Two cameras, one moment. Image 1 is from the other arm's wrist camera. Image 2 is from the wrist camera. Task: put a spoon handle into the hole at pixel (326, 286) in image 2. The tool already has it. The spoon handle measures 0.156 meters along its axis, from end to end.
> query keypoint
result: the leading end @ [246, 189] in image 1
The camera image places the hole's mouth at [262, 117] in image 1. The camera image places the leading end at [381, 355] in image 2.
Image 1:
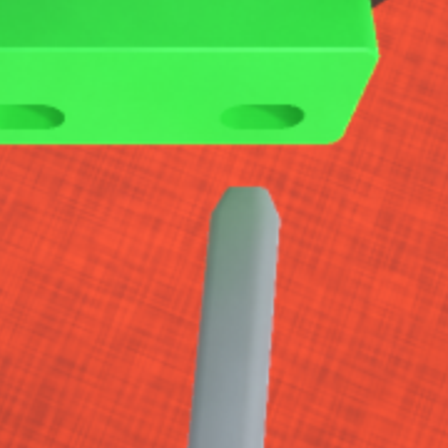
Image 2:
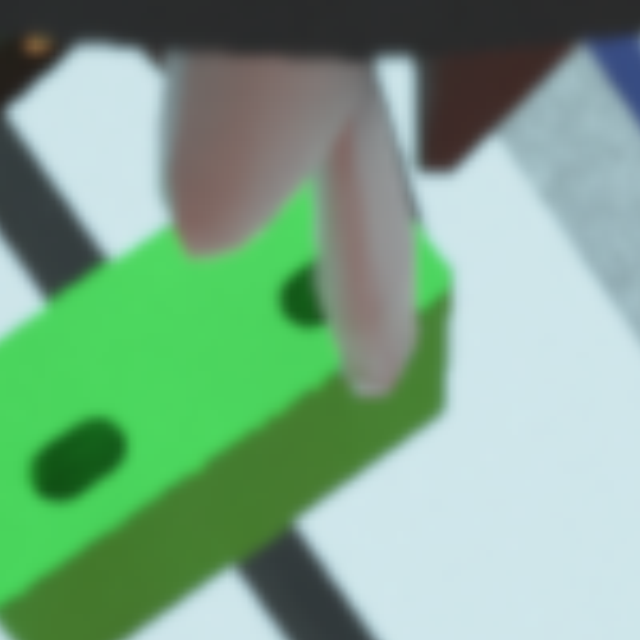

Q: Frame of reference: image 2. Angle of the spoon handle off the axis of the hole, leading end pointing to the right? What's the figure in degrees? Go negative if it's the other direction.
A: 1.3

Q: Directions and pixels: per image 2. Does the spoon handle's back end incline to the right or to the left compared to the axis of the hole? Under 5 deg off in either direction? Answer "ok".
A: ok

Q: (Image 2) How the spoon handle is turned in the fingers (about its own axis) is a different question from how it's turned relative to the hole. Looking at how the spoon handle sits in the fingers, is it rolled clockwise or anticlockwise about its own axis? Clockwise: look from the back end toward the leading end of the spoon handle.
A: Clockwise

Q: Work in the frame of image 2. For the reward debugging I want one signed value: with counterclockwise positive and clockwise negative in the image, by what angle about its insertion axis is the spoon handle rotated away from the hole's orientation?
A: 28.9°

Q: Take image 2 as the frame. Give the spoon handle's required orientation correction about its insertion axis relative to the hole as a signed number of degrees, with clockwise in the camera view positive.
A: 28.9°

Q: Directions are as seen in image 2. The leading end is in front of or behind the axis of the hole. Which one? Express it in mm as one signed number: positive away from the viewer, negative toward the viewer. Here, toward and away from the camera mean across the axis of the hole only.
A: -10.0

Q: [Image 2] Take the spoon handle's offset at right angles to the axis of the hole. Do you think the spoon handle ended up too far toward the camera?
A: Yes

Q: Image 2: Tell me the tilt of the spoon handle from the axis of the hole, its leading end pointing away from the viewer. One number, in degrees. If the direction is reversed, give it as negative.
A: 11.6

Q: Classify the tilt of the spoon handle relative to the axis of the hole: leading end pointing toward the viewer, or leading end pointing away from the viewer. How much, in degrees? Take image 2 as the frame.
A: 11.6 deg away

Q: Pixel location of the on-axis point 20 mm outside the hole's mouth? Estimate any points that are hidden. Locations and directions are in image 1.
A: [274, 259]

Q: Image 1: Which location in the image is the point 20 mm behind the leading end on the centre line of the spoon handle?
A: [234, 332]

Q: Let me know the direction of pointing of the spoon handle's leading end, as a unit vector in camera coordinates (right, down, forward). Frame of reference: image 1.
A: [0.13, -0.94, 0.33]

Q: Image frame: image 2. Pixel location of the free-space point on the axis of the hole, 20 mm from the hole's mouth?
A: [319, 214]

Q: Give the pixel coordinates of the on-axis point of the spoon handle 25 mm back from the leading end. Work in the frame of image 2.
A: [376, 321]

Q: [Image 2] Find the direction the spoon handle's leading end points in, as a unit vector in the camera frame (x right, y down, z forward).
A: [0.02, 0.09, 1.00]

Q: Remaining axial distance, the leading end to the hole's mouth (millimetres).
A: 5.6 mm

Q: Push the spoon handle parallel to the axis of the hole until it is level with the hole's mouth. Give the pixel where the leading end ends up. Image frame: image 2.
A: [381, 372]

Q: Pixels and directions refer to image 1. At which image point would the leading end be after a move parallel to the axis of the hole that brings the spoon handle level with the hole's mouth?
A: [244, 154]

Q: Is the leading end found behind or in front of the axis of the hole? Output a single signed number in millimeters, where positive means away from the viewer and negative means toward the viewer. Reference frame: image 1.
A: 10.9

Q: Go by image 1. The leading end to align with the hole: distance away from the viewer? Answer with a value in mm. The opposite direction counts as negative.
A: -10.9
